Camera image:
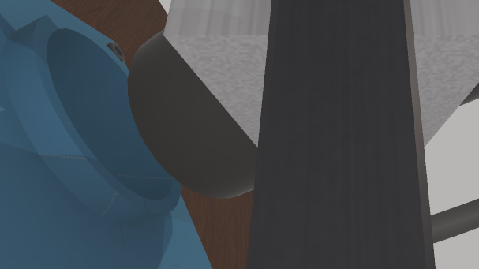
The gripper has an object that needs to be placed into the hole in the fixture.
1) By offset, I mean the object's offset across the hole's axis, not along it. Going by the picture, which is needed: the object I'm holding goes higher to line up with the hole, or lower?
higher

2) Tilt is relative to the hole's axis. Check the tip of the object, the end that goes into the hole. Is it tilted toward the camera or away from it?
Away from it

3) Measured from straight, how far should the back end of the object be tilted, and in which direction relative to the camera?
26°, away from the camera

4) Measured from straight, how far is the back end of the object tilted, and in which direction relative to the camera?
26°, toward the camera

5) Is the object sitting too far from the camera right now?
Yes

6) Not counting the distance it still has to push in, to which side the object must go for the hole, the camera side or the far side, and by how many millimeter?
To the camera side, 6 mm.

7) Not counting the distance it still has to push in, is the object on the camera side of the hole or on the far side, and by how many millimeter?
On the far side, 6 mm.
